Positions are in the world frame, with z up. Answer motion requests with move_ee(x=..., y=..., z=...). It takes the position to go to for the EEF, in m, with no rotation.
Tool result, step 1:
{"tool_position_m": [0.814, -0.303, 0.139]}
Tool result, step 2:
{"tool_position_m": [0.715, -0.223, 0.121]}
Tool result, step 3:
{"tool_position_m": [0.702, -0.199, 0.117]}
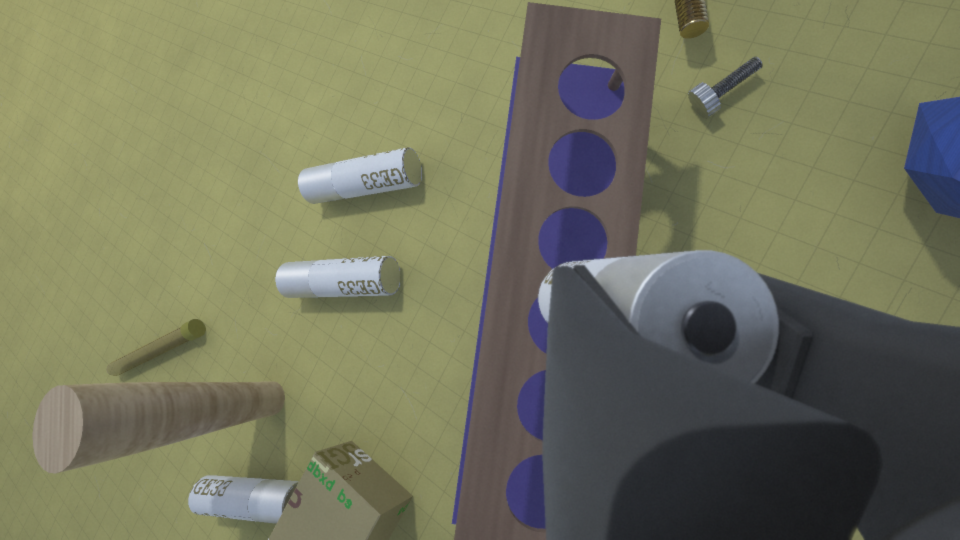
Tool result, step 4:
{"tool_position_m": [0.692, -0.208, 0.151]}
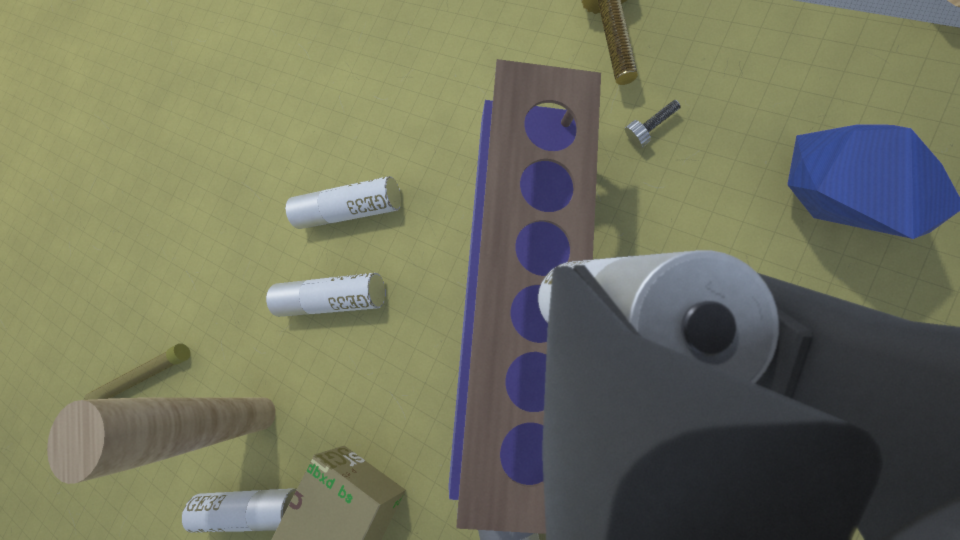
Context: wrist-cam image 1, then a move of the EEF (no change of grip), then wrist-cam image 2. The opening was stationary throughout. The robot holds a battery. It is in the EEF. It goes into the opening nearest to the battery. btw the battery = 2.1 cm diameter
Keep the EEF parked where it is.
move_ee(x=0.692, y=-0.208, z=0.151)
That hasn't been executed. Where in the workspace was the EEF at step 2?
[0.715, -0.223, 0.121]
